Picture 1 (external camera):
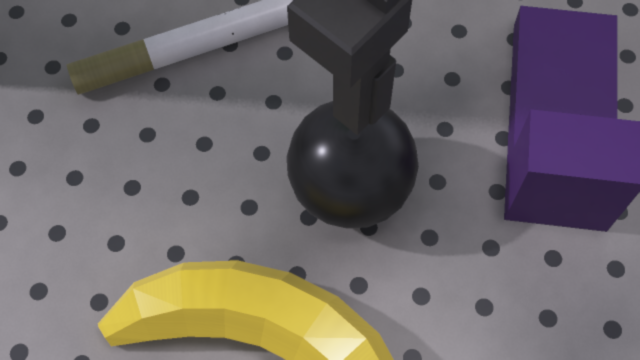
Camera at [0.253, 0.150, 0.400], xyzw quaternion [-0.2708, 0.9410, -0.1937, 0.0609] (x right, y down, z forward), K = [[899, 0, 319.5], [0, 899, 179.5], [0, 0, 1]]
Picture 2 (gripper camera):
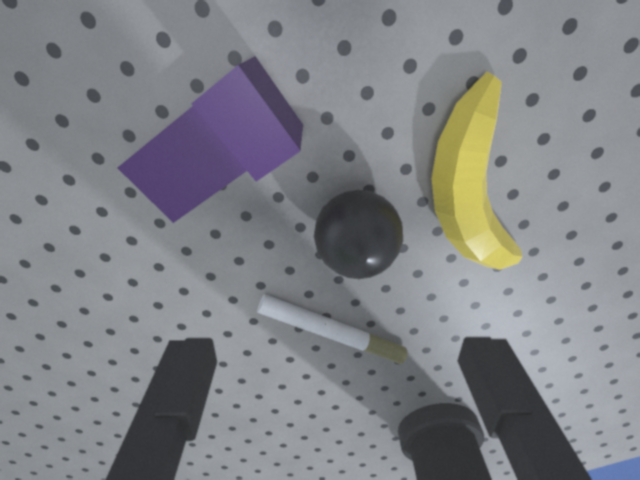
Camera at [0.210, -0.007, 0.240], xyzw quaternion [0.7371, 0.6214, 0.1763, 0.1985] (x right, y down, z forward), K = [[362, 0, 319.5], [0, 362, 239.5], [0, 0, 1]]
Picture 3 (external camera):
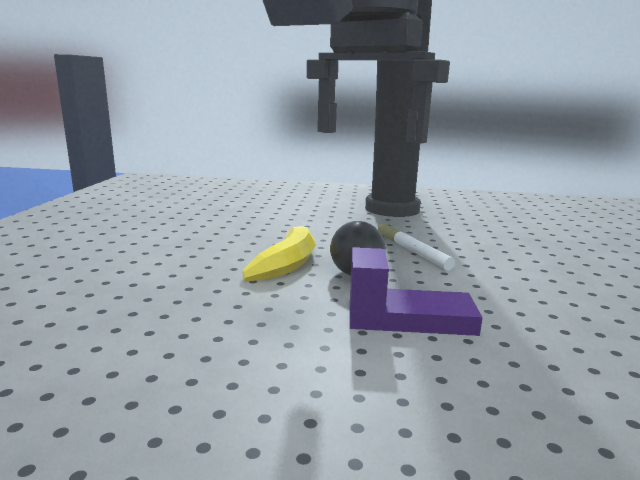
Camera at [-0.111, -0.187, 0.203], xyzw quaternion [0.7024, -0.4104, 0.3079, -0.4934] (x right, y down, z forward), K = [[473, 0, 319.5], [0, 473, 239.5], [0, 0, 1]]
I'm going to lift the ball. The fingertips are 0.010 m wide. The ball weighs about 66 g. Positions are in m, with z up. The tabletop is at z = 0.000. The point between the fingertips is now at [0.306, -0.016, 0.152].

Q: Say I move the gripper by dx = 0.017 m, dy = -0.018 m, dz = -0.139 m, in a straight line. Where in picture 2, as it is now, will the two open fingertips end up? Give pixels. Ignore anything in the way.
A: [244, 216] and [364, 216]

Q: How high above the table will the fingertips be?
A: 0.013 m

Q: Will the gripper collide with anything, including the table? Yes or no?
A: Yes

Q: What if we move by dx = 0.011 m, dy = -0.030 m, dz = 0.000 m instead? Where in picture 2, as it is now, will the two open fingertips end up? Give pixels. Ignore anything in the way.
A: [146, 381] and [376, 380]

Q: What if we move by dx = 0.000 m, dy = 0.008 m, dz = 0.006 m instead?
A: [233, 361] and [489, 360]

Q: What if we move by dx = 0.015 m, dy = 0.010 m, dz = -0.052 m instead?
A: [269, 285] and [442, 285]

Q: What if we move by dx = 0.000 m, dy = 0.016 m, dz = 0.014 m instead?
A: [256, 378] and [528, 376]
